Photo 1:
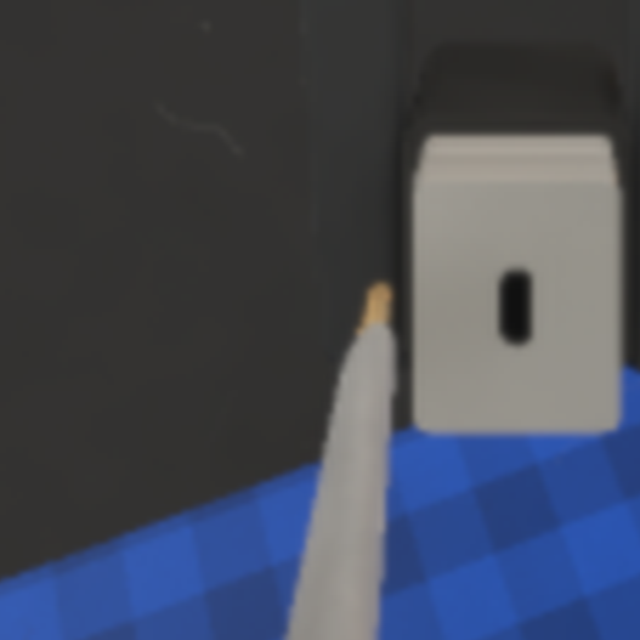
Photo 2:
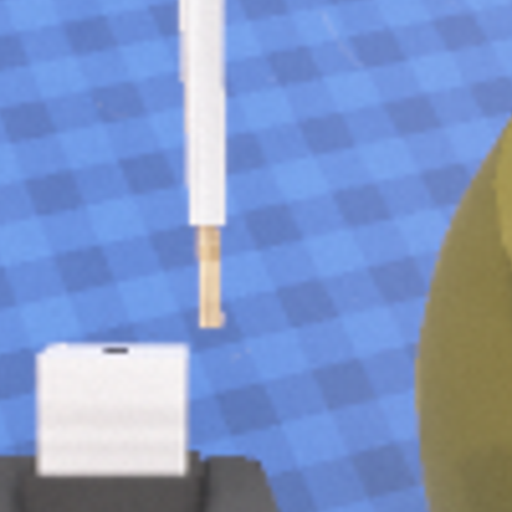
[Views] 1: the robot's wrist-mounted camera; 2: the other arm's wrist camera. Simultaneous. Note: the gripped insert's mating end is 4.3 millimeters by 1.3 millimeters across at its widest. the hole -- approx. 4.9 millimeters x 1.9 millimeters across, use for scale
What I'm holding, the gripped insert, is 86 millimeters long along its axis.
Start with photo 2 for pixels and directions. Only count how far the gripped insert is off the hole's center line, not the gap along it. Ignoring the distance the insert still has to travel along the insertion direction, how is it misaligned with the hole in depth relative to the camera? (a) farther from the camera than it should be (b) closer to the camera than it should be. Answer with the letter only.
b

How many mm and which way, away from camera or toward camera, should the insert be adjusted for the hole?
1 mm away from the camera.

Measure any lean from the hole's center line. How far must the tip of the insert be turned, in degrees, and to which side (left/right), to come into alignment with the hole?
2 degrees, left

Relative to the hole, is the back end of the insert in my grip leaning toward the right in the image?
No

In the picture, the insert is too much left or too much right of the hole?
Too much right

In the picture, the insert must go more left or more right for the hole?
More left

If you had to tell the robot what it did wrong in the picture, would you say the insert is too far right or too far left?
I'd say it's too far right.
